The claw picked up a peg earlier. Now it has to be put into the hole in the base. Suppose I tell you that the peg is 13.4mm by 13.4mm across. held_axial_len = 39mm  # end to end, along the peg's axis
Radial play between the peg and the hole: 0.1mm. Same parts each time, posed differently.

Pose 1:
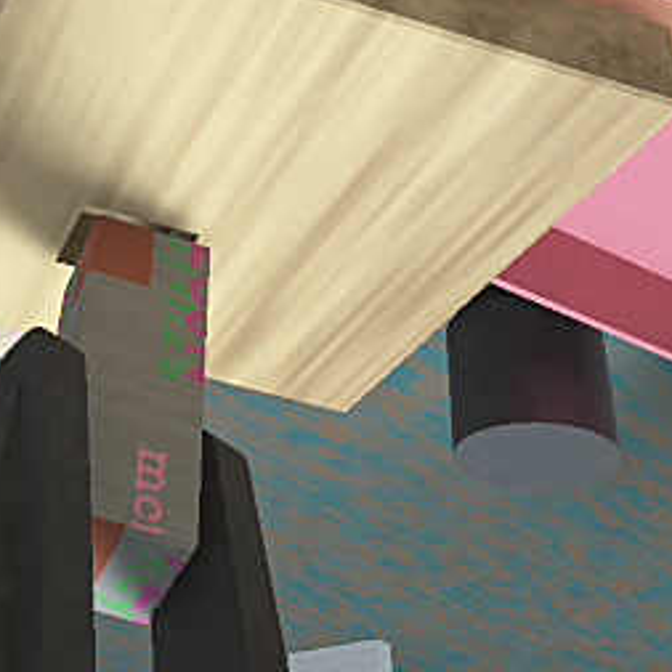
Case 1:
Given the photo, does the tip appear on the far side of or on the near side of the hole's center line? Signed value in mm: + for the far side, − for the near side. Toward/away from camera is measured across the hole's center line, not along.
0.3

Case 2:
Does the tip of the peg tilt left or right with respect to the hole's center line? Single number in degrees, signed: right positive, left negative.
-0.4

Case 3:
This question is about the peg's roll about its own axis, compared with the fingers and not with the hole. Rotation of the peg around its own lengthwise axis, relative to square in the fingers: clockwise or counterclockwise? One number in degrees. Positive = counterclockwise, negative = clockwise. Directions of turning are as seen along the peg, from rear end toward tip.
21.1

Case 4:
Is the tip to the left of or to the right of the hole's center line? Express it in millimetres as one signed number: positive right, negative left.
1.5

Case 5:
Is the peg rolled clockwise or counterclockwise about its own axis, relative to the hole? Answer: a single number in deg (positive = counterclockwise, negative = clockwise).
0.3

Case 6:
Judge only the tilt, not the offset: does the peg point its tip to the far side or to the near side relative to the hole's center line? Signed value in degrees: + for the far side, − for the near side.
14.8

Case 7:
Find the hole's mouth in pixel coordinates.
(125, 248)

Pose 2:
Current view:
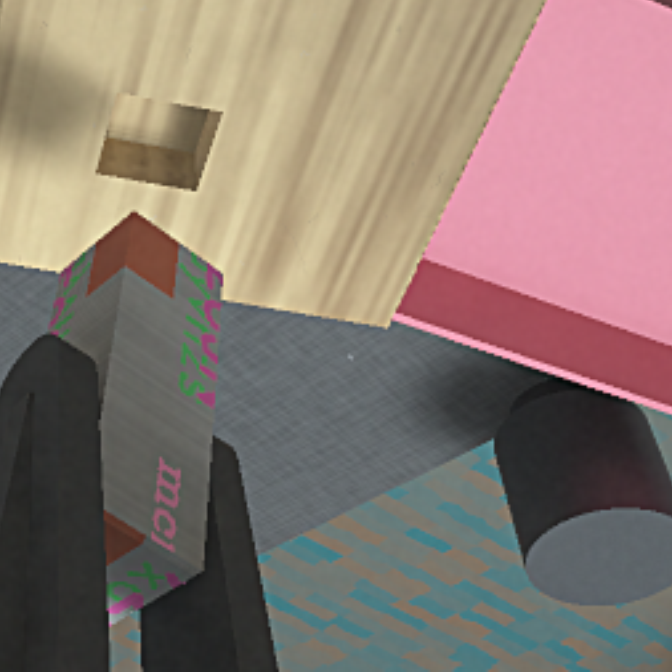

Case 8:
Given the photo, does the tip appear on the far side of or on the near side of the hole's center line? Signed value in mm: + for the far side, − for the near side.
1.7

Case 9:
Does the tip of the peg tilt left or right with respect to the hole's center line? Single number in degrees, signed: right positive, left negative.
5.4

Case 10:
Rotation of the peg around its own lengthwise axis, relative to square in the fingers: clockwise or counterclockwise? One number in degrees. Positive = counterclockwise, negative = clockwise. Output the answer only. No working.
0.0

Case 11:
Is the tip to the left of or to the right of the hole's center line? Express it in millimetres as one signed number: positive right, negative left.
-1.9

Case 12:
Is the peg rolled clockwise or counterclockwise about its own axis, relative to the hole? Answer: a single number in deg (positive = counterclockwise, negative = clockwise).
-27.4

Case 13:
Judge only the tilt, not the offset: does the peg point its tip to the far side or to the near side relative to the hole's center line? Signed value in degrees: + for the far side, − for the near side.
1.1

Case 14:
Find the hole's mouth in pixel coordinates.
(157, 143)

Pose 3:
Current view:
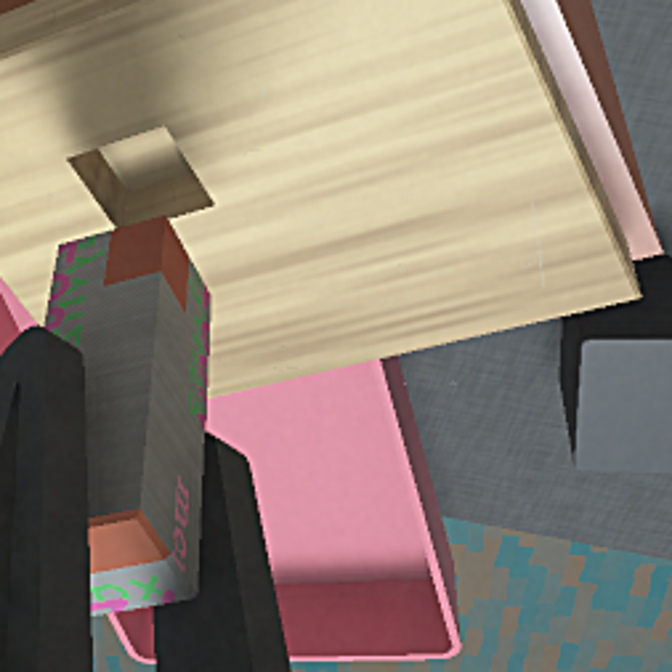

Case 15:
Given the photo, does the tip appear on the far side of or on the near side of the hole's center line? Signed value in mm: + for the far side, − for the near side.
2.1

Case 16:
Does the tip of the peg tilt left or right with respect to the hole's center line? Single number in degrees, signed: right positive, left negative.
-2.6

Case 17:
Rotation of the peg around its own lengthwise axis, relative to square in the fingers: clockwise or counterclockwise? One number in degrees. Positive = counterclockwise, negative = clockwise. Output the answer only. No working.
-26.0

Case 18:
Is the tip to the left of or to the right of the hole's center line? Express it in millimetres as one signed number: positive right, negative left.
1.2

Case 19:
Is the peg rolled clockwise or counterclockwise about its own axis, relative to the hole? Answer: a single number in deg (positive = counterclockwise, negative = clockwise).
-4.2

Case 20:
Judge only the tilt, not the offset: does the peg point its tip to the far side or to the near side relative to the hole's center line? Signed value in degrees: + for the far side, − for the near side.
2.2

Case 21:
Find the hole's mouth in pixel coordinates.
(141, 182)

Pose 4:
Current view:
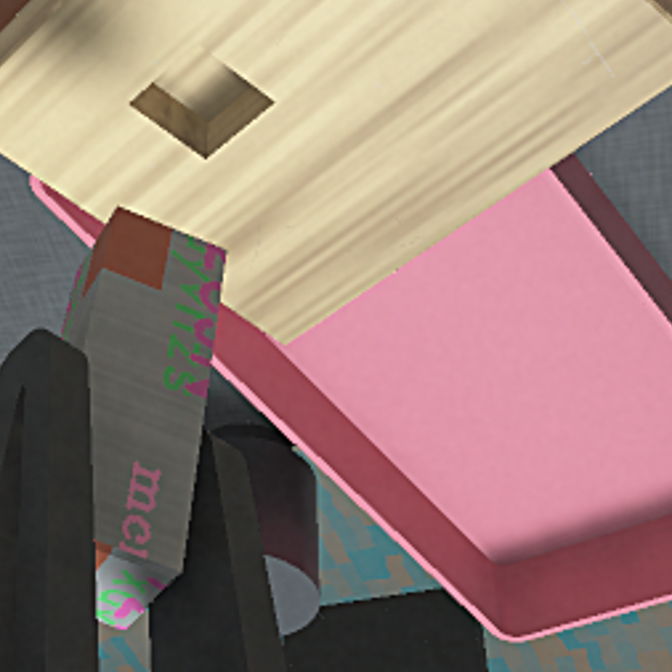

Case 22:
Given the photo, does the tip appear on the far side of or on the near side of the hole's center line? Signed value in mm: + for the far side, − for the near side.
2.4

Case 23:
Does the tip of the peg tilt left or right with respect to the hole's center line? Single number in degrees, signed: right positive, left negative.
3.5

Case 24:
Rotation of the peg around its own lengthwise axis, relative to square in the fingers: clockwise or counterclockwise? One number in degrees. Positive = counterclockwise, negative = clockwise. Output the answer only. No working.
17.2

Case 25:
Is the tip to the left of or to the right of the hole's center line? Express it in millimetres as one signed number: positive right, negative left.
-4.2

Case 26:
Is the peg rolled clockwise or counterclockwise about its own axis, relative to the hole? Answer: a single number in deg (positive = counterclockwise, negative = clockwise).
17.2

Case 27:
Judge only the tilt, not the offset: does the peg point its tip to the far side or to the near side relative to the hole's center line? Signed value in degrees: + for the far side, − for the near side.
-4.6

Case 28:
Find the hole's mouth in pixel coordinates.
(201, 103)

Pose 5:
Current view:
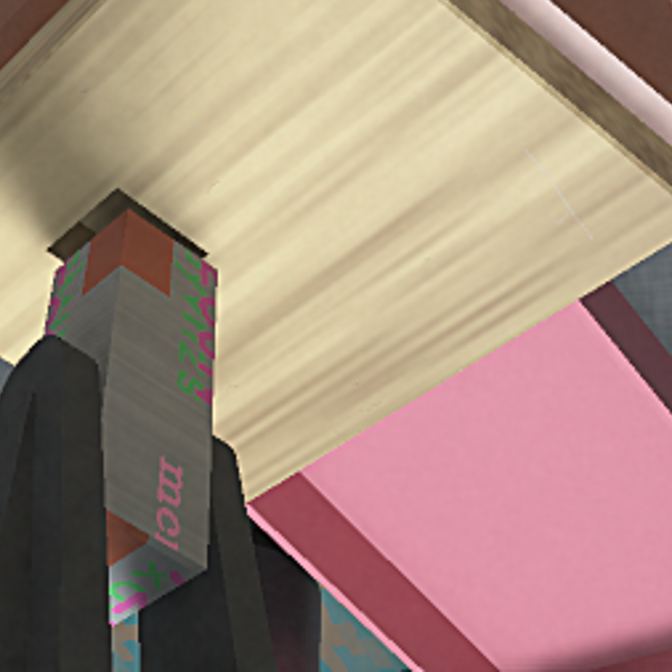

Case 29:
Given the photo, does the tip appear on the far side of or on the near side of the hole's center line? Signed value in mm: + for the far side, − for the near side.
1.1

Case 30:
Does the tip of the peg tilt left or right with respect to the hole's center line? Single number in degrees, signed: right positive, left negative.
-3.3

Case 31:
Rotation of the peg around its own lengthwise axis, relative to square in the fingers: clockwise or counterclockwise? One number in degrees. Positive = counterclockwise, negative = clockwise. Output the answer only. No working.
0.0

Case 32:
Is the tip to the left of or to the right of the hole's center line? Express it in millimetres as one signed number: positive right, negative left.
1.4

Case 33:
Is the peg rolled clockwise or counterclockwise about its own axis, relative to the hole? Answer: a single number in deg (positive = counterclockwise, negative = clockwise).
-0.8

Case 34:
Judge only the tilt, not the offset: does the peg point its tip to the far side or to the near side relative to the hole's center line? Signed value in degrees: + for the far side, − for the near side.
-0.1

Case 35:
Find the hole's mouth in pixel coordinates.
(126, 251)

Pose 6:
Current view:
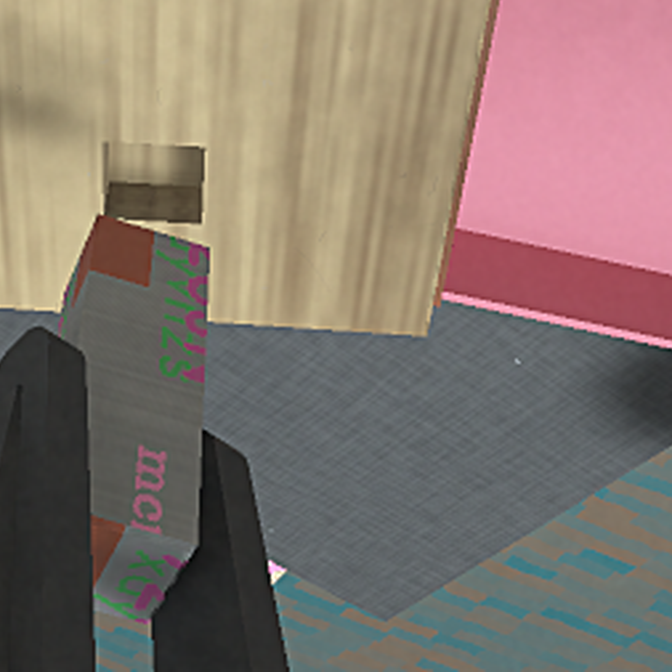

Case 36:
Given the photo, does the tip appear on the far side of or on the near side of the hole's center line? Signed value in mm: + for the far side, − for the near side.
-7.9

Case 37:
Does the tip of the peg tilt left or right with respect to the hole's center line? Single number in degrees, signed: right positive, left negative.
0.0

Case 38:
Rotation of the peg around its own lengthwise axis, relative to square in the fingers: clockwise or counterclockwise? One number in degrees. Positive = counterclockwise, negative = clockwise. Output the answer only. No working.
21.6

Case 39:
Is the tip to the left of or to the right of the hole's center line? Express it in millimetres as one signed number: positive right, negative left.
-1.0

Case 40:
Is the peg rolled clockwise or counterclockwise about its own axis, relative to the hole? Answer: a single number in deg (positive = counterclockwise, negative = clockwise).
-18.0

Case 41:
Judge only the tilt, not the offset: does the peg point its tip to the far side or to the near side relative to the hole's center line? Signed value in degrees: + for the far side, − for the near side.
0.0

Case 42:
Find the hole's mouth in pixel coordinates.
(153, 183)

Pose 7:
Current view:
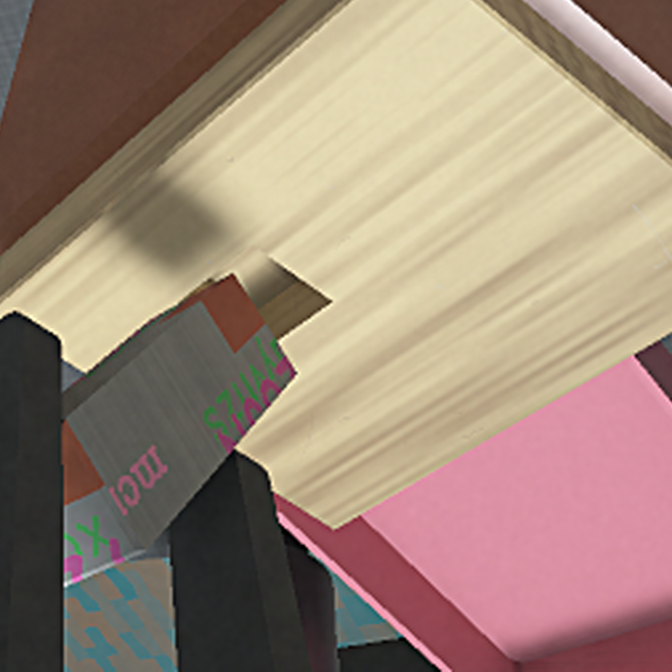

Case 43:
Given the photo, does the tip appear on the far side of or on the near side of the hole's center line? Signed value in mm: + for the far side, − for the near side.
-3.7

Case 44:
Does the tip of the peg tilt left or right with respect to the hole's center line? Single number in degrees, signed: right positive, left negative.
22.6

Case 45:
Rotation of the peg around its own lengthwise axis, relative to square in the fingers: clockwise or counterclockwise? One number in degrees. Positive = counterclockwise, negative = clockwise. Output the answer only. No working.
-6.7

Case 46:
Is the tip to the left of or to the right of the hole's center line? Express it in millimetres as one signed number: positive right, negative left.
-3.7

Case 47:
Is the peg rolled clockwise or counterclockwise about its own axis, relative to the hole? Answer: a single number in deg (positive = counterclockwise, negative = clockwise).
-6.7

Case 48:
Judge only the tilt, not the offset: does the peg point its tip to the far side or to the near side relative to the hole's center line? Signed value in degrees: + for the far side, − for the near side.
22.0

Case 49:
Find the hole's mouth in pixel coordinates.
(255, 301)

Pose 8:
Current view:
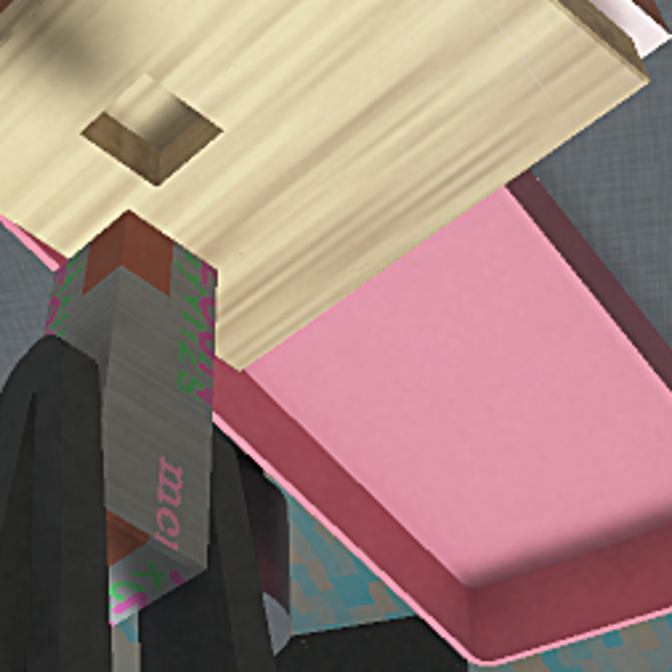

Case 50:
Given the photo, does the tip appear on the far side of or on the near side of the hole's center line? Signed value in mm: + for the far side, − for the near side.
0.0

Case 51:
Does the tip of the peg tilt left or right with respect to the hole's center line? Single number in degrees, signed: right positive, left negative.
0.0

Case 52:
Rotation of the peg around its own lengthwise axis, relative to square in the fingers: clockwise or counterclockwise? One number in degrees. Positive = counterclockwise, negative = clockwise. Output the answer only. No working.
0.0

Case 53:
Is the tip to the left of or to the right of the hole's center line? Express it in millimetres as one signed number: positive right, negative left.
0.0

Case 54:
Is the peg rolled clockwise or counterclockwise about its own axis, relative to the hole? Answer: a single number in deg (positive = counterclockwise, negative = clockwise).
0.0

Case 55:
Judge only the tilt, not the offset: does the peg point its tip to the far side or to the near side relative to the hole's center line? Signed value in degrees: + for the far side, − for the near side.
0.0

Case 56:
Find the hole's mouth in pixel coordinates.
(151, 132)
